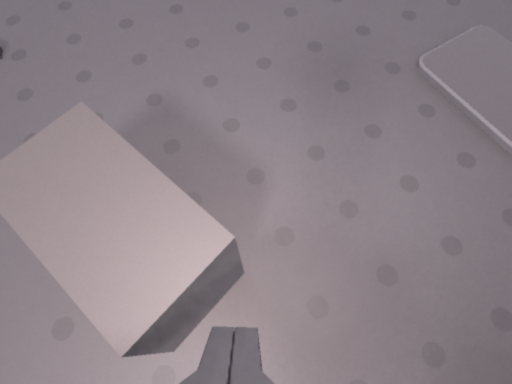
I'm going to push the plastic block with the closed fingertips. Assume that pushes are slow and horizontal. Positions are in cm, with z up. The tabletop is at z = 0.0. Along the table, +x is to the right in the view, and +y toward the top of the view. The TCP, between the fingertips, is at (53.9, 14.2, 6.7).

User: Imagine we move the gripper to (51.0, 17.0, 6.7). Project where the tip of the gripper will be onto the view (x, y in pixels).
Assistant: (164, 270)

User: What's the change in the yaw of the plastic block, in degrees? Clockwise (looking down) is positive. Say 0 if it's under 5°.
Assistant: 0

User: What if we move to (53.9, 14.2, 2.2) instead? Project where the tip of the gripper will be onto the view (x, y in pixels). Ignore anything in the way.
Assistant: (242, 345)

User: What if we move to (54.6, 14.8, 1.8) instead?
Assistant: (256, 332)

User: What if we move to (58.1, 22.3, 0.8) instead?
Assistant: (310, 203)

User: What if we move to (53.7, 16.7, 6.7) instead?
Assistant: (231, 277)

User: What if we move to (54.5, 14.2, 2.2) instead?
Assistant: (253, 345)

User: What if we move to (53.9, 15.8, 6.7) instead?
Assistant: (236, 301)

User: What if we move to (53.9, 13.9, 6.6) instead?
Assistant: (235, 357)

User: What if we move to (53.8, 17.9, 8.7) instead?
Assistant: (229, 233)
